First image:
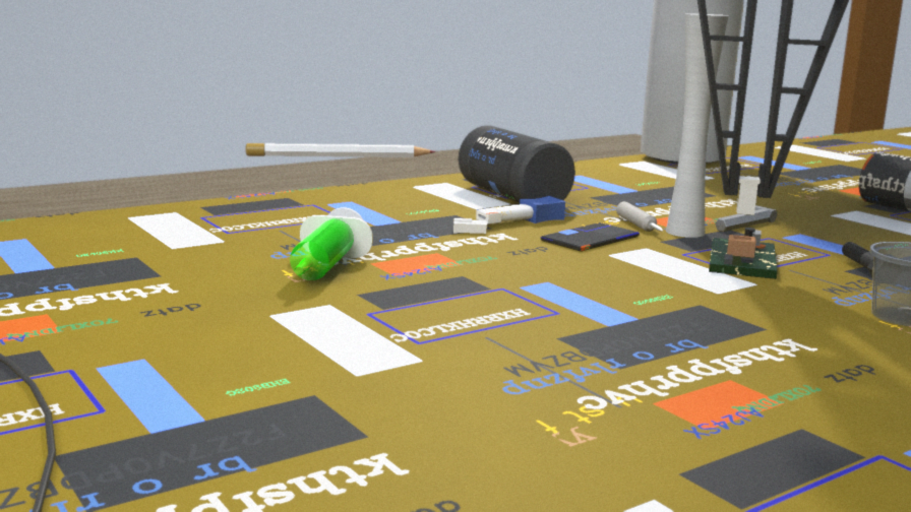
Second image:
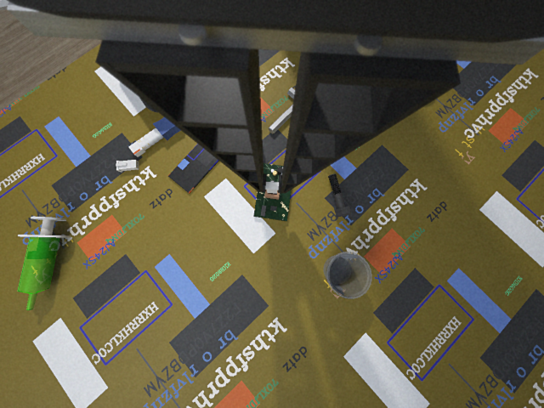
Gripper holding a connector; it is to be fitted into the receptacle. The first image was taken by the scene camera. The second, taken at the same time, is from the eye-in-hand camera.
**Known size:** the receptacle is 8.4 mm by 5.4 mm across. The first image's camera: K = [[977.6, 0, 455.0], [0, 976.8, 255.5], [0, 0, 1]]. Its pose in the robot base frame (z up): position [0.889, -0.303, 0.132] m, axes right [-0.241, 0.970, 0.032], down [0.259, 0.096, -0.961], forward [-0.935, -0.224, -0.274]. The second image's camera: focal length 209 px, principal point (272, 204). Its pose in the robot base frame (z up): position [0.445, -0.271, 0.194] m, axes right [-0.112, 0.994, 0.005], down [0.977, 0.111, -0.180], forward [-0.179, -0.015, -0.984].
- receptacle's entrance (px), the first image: (742, 237)
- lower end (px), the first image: (745, 213)
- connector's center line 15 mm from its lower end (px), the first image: (748, 183)
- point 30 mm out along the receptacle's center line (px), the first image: (749, 178)
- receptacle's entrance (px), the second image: (272, 191)
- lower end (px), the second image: (272, 190)
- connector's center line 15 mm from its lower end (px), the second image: (272, 186)
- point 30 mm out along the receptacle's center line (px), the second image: (272, 181)
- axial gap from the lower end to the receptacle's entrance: 13.0 mm
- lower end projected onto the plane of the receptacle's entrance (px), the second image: (272, 193)
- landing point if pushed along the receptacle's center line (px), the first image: (742, 239)

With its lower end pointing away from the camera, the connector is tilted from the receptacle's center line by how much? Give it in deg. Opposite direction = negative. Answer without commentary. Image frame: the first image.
3.4

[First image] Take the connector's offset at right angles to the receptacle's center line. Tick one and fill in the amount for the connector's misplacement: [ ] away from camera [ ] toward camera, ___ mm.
Toward camera, 2.4 mm

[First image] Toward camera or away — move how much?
2.4 mm away from the camera.

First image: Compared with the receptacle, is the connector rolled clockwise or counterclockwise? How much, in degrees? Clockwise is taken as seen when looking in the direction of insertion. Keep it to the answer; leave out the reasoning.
counterclockwise, 5.2 degrees

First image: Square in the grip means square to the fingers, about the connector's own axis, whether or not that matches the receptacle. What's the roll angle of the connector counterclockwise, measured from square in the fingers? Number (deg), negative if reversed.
0.1

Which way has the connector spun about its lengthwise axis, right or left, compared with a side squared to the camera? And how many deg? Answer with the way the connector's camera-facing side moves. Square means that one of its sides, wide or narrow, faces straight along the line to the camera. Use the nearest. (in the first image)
Can't tell exactly from this view: probably between 1.0 degrees left and 28.0 degrees right. I'd look again from closer, or from another side.
